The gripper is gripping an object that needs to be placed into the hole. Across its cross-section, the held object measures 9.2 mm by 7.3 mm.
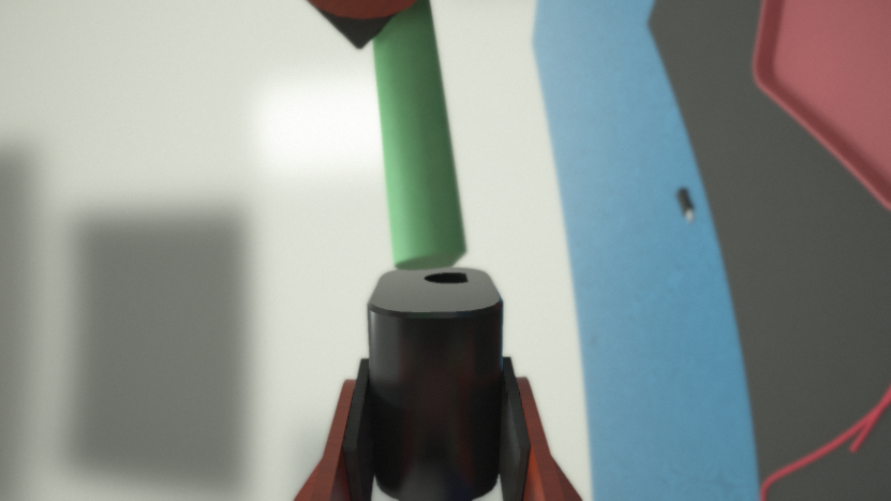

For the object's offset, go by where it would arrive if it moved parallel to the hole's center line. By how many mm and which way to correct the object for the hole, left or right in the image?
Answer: 2 mm right

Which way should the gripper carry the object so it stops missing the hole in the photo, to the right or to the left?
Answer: It should carry it to the right.

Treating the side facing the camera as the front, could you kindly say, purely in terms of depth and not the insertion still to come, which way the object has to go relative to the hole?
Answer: Toward the back

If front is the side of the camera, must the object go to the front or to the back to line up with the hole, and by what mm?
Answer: To the back, 47 mm.

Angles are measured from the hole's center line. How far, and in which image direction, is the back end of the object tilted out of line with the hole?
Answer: 6° to the left

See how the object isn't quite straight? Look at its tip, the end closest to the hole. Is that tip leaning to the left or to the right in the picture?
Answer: Right

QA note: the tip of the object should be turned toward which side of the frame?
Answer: Left

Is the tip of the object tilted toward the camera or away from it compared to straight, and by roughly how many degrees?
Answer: Toward the camera, 20°
